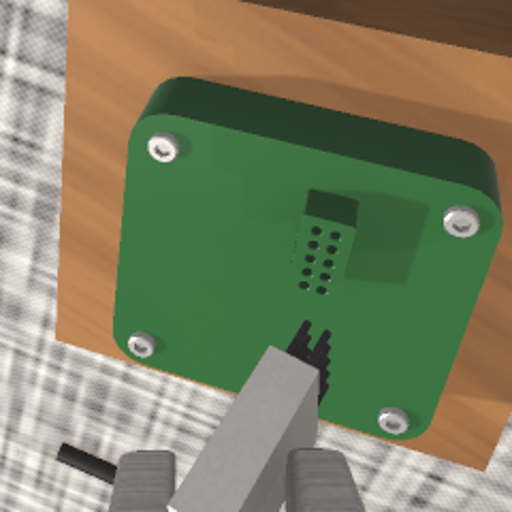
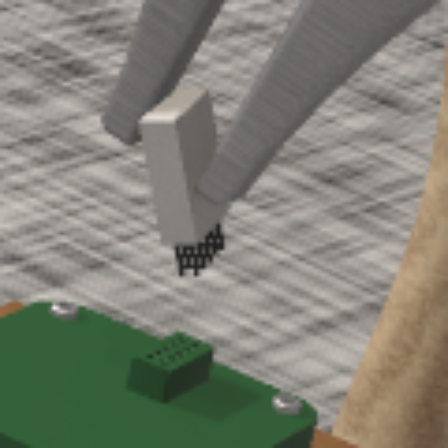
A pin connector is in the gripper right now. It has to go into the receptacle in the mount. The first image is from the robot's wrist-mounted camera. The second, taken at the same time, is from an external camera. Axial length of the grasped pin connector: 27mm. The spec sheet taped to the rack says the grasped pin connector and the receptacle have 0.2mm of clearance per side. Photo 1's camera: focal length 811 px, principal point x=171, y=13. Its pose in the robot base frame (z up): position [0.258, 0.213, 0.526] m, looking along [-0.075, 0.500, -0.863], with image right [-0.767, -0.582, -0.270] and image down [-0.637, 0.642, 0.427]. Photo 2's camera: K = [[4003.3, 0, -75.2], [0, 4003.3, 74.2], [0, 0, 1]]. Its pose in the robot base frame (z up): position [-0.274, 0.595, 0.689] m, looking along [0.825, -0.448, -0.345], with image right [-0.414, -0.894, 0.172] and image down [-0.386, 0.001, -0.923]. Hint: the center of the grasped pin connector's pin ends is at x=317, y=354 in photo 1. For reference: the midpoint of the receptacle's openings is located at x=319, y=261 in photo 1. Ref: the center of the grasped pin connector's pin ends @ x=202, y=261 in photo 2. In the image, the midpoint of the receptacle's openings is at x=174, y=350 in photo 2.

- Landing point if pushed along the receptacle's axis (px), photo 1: x=330, y=262
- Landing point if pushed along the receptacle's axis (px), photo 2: x=182, y=353

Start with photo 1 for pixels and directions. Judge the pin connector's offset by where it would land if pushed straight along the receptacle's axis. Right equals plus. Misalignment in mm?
1 mm

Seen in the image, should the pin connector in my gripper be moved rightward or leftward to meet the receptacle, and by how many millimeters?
Leftward, 1 mm

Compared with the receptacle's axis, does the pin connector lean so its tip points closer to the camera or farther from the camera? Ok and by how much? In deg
Closer, 9°

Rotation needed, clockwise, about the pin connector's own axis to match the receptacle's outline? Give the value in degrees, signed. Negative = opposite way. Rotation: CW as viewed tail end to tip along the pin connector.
7

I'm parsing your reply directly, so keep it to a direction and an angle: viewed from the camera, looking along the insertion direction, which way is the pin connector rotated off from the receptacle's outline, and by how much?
counterclockwise 7°
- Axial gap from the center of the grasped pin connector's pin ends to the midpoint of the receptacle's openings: 16 mm
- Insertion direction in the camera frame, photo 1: [0.27, -0.43, 0.86]
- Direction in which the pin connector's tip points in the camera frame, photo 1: [0.57, -0.48, 0.67]
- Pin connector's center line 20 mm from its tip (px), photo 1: x=231, y=501
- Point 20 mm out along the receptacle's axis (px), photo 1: x=300, y=380
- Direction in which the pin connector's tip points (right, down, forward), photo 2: [0.19, 0.93, 0.32]
